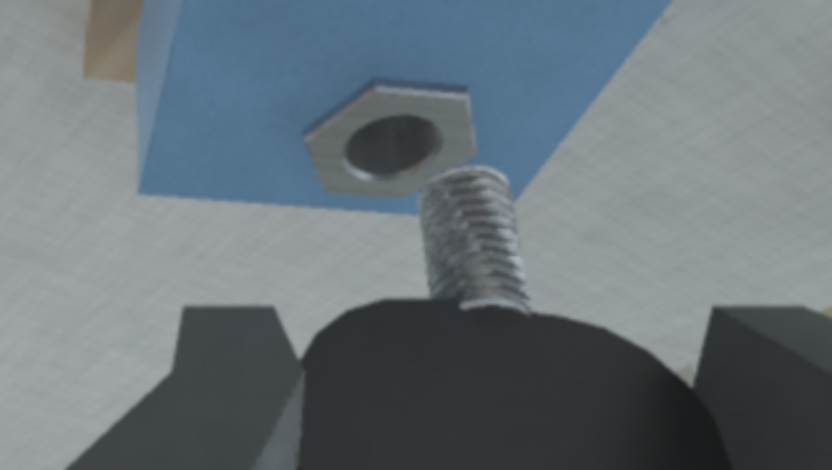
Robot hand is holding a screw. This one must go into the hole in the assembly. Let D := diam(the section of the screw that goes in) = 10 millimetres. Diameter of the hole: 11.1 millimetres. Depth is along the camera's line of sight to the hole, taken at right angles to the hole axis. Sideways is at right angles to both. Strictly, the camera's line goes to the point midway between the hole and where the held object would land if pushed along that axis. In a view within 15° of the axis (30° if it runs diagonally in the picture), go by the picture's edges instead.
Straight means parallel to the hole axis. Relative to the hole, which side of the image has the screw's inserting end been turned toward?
Right

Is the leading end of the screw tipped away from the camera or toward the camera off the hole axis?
away

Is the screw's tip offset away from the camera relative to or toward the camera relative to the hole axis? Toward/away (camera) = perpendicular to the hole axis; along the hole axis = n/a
toward
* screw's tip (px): (463, 192)
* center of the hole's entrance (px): (391, 149)
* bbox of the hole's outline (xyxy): [345, 118, 438, 178]
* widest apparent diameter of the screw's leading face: 91 px
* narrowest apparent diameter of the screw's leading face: 55 px
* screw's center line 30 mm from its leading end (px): (498, 431)
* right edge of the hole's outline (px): (438, 137)
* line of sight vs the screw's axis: 50°
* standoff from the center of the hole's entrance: 11 mm
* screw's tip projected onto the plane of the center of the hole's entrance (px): (446, 115)
